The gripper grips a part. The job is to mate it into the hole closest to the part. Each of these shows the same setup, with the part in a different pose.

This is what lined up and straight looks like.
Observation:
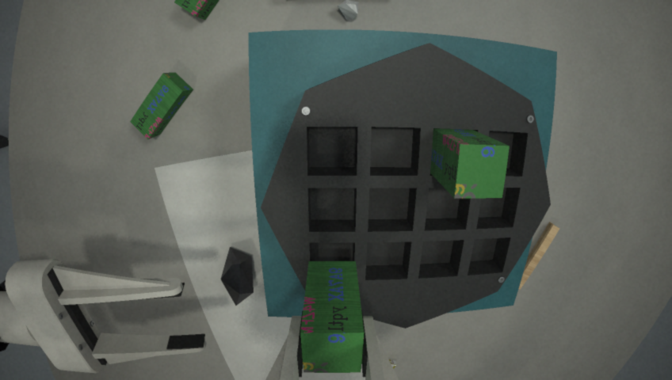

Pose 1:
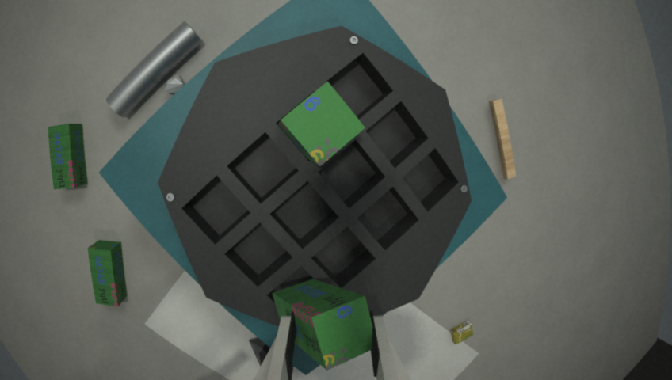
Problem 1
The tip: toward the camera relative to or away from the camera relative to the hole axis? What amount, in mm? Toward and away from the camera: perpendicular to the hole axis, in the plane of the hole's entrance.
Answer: Away, 2.7 mm
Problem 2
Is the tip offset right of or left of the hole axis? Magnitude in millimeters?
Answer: Left, 1.6 mm
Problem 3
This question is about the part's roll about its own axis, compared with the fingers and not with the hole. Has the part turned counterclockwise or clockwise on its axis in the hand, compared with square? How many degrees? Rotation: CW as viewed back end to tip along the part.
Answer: Counterclockwise, 15 deg

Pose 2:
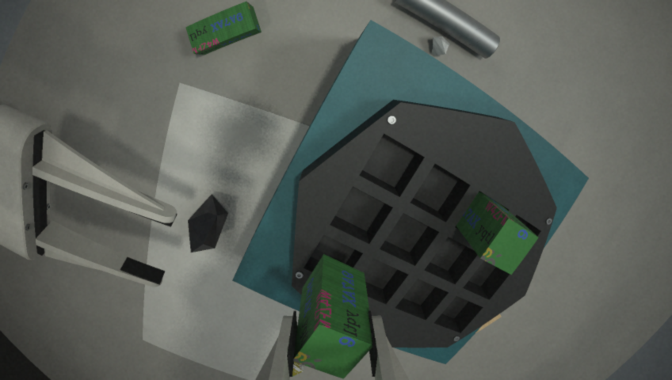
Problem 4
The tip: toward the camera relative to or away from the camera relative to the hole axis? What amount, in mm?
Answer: Toward, 0.1 mm
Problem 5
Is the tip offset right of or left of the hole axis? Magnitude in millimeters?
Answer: Right, 0.1 mm
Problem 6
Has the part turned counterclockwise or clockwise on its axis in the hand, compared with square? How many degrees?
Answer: Clockwise, 29 deg

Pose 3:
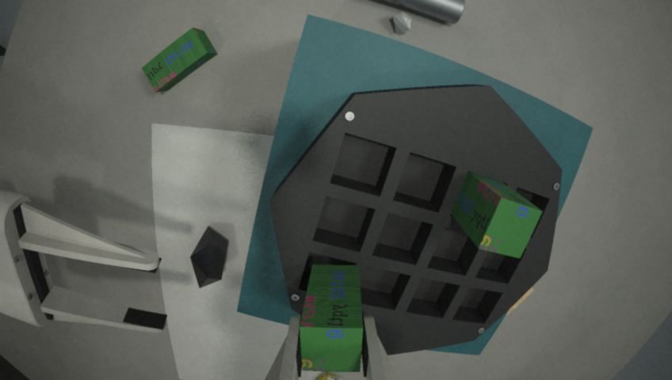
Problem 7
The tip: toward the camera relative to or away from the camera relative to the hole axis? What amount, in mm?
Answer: Away, 1.5 mm
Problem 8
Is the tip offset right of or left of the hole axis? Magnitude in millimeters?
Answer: Right, 5.4 mm
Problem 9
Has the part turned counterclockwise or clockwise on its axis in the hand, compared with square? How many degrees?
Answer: 0 deg

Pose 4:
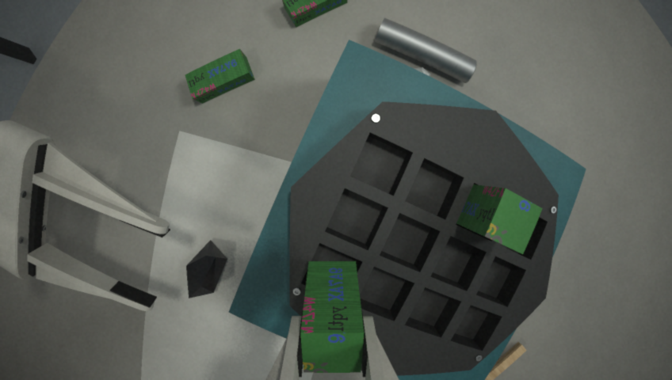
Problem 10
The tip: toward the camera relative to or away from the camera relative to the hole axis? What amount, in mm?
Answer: Away, 2.2 mm
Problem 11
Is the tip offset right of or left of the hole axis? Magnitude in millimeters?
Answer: Right, 0.6 mm
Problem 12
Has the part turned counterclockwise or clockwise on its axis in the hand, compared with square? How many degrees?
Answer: 0 deg

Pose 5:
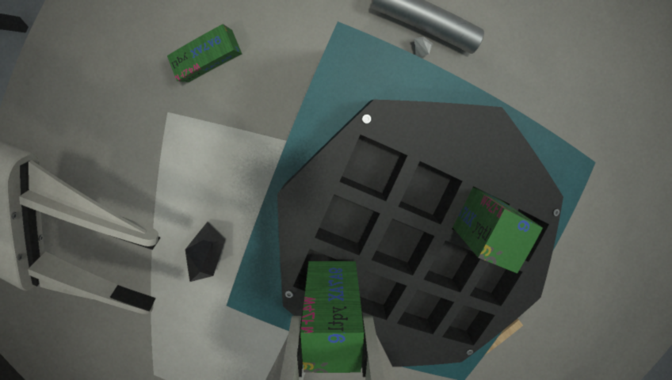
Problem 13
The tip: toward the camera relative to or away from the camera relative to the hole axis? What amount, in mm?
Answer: Toward, 1.3 mm
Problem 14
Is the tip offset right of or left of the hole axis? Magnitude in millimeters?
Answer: Right, 5.6 mm
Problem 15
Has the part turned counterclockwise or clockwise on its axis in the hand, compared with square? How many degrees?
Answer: 0 deg

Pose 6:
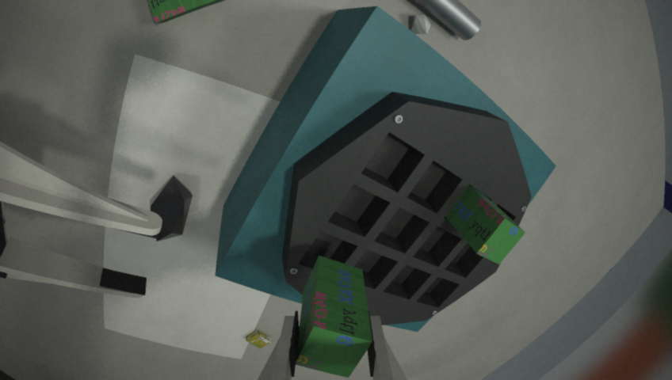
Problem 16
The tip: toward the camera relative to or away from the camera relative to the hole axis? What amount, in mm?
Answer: Toward, 0.7 mm
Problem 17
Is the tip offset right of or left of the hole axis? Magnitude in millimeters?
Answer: Left, 2.1 mm
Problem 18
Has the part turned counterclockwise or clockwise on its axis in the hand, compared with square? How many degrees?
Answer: Clockwise, 21 deg

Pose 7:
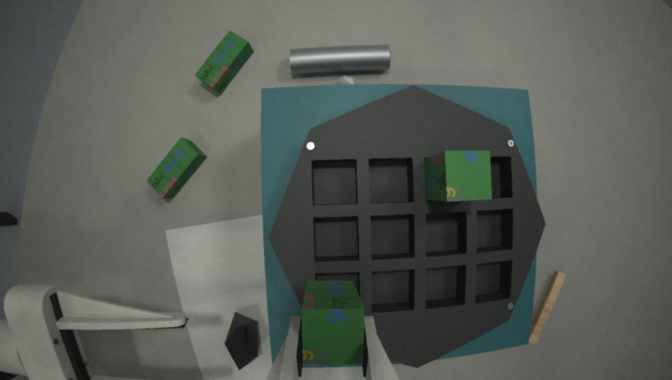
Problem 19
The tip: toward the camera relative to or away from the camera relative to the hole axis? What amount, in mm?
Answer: Away, 0.5 mm
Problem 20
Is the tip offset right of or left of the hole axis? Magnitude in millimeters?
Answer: Left, 4.5 mm
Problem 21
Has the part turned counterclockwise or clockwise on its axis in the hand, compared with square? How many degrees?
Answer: 0 deg
